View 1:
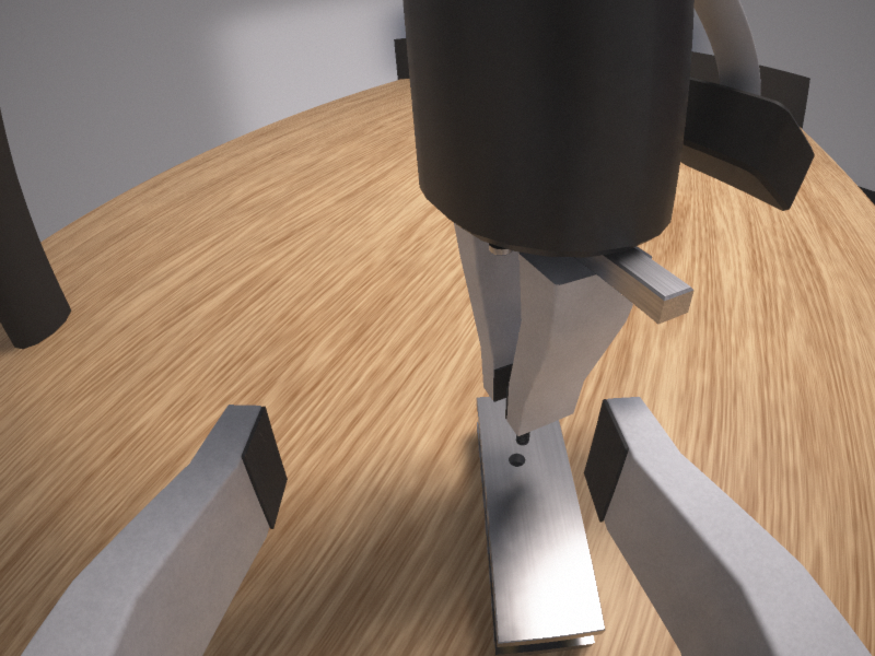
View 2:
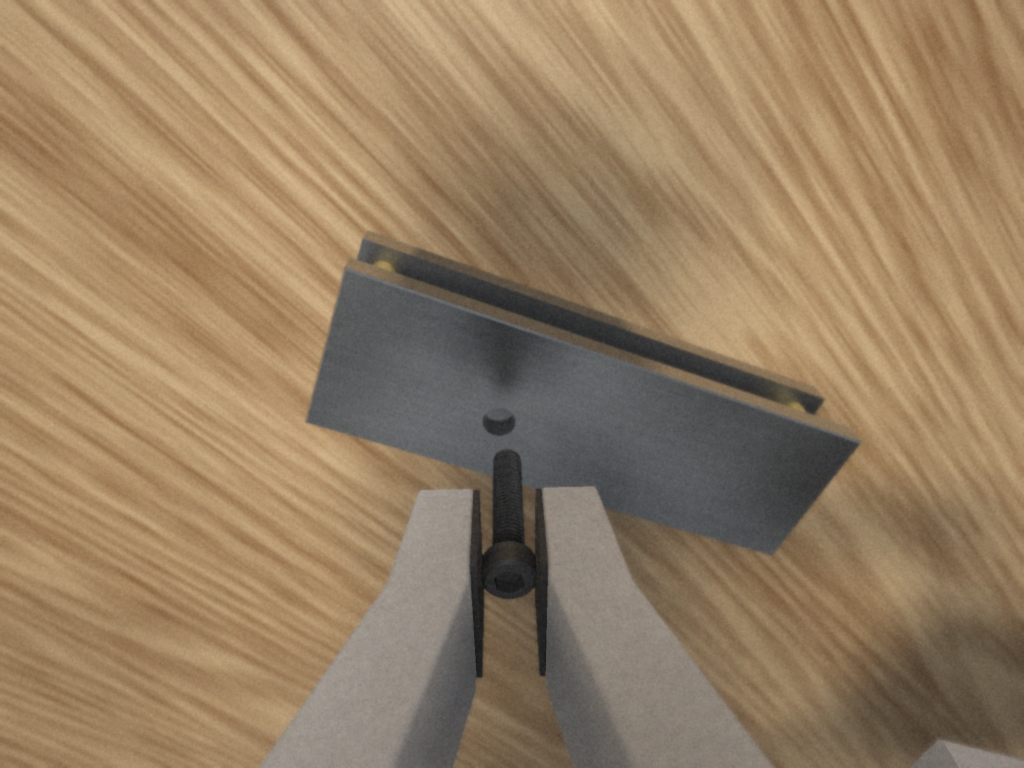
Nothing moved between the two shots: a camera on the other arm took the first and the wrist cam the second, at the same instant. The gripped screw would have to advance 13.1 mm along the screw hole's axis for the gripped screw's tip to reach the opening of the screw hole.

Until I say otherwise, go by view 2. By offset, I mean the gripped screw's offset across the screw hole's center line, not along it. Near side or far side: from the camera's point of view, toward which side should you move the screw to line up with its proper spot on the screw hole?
Far side
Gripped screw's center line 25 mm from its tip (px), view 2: (509, 566)
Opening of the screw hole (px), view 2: (499, 422)
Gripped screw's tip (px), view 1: (522, 440)
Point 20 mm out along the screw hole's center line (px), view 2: (499, 488)
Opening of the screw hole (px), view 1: (516, 460)
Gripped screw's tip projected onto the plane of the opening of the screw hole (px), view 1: (520, 461)
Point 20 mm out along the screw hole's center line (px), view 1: (520, 426)
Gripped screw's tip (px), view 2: (506, 459)
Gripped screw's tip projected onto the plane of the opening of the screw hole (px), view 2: (506, 419)
